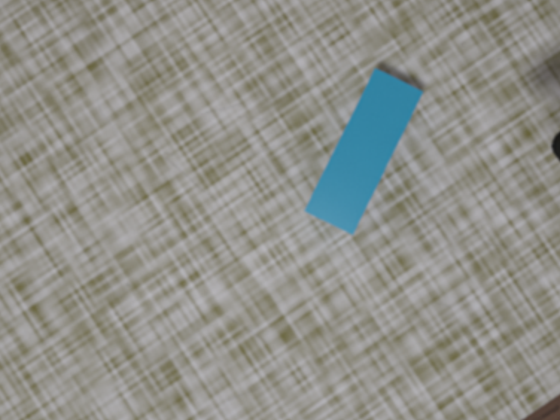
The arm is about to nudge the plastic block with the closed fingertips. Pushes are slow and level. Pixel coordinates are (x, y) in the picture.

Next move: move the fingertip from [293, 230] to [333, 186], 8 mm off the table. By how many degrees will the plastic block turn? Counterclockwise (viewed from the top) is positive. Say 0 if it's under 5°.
0
